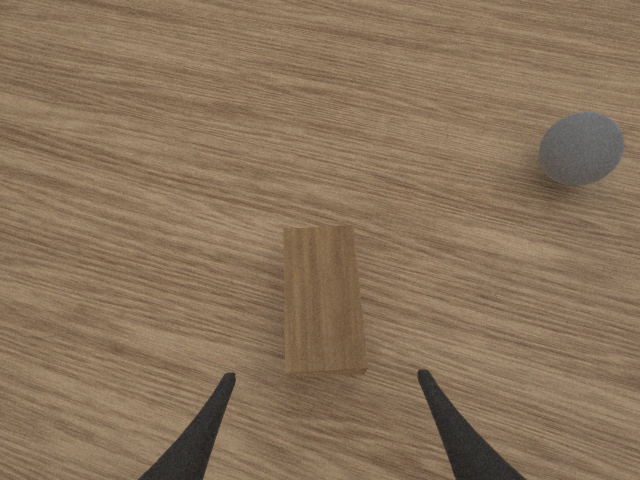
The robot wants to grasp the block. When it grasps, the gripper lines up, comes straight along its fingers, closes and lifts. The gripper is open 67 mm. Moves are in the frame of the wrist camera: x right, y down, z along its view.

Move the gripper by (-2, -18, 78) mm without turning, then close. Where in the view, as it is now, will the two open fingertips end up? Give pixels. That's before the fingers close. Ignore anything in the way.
(261, 297) and (380, 295)

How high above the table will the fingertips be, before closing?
9 mm

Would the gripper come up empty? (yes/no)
no

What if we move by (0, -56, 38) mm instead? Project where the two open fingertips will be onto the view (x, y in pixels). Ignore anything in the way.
(253, 229) and (397, 226)

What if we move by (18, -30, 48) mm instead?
(293, 281) and (430, 278)

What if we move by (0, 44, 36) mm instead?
(252, 445) and (398, 442)

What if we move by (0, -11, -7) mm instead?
(231, 353) and (422, 350)

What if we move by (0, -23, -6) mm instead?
(231, 319) and (422, 316)

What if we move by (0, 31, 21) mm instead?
(246, 432) and (405, 430)
